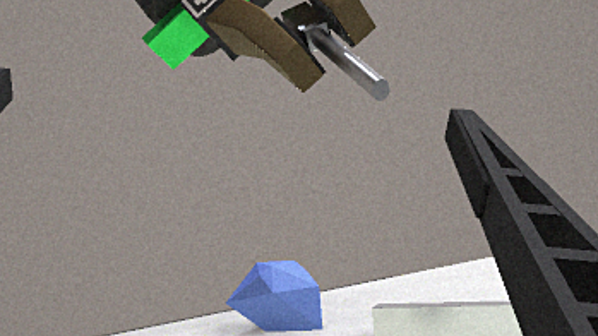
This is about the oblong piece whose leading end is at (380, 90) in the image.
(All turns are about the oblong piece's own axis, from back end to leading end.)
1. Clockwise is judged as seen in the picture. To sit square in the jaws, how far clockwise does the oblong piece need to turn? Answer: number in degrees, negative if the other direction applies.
-20

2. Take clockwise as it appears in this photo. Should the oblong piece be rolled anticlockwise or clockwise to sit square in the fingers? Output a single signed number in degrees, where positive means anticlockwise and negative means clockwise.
20

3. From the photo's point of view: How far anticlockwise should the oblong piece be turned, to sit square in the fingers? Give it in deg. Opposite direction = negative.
20

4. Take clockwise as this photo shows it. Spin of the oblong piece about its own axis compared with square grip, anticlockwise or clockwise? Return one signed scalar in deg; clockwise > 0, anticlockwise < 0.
20
